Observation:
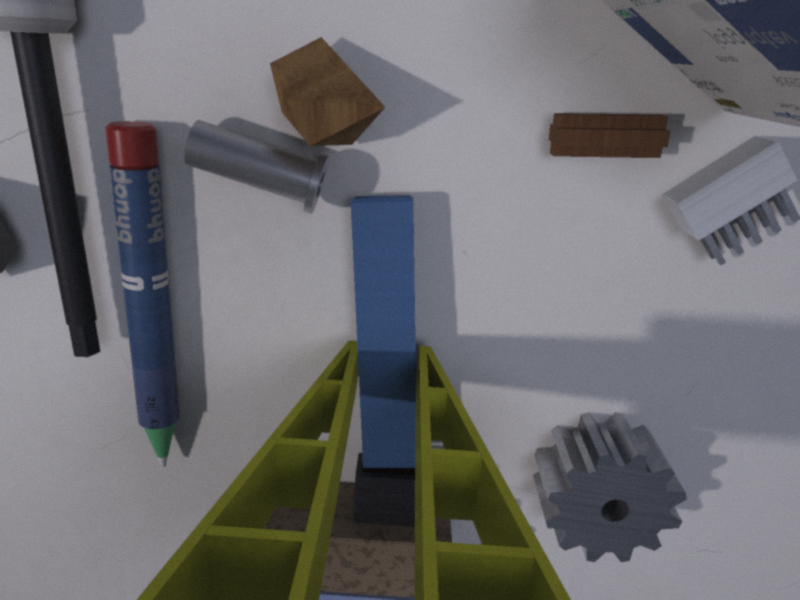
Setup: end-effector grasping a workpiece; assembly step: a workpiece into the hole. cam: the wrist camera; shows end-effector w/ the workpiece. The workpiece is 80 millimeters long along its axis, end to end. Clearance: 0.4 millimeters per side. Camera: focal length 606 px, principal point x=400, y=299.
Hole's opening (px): x=390, y=466
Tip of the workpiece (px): x=390, y=463
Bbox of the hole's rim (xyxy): [361, 456, 418, 476]
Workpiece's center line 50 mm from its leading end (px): x=385, y=307
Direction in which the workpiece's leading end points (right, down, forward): [0.02, 0.95, 0.32]
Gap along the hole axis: 1 mm
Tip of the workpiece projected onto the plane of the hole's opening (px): x=390, y=465
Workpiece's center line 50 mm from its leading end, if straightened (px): x=401, y=312
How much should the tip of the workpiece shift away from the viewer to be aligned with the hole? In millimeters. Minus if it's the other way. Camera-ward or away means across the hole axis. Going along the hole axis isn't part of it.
0
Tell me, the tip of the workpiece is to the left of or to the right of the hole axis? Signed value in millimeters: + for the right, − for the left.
0
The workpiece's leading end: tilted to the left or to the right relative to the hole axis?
Right
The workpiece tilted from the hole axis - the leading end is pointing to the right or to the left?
Right
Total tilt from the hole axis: 7°
